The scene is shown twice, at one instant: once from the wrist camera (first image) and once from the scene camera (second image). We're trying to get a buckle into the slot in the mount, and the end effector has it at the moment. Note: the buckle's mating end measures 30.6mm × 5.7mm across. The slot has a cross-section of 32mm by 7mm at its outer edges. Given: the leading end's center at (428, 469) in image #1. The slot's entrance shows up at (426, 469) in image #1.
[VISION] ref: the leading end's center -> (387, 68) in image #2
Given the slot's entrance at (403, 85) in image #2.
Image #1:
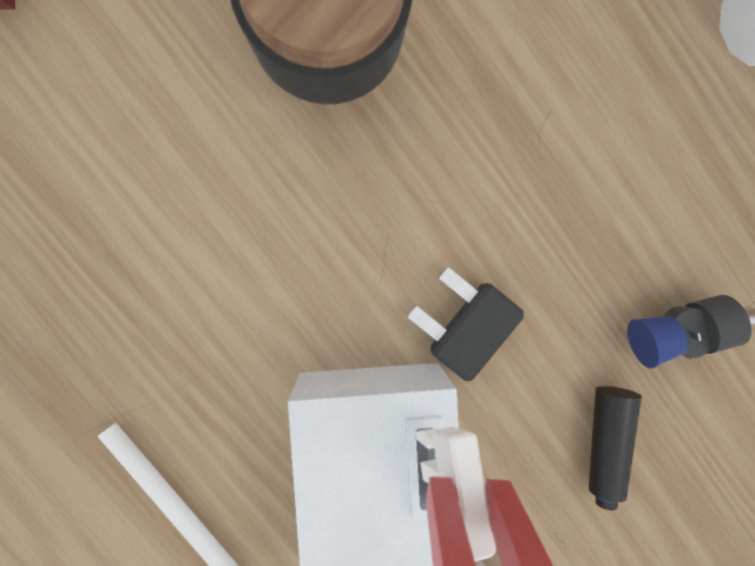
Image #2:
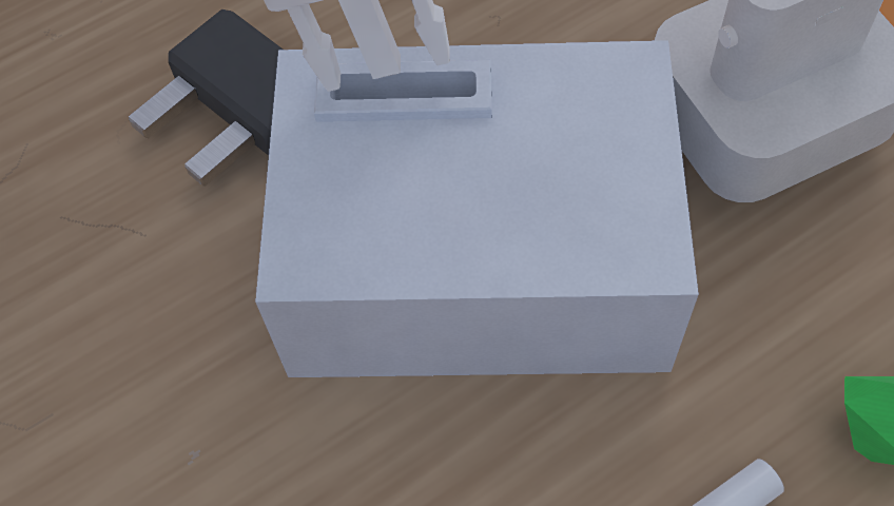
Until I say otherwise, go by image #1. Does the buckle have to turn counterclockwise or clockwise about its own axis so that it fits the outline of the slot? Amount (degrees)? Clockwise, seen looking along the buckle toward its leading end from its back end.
Clockwise, 3°
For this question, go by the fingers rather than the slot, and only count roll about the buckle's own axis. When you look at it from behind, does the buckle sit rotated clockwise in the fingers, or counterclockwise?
counterclockwise
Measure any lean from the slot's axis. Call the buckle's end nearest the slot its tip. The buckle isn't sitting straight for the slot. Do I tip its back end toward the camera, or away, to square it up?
Away
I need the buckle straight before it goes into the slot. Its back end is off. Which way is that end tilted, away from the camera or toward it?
Toward the camera.
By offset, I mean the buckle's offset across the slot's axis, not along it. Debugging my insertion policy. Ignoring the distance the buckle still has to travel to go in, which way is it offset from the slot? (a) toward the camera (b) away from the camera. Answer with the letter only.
a
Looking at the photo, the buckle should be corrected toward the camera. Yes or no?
No
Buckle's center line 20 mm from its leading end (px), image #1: (449, 481)
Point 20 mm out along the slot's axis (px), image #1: (435, 496)
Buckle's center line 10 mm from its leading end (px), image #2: (372, 33)
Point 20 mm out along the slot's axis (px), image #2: (395, 25)
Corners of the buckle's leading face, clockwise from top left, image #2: (327, 74), (449, 45), (450, 62), (326, 92)
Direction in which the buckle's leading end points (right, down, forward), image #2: [0.27, 0.62, 0.73]
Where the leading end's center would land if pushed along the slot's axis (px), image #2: (390, 85)
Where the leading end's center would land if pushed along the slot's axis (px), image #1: (426, 461)
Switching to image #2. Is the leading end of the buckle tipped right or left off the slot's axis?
Right
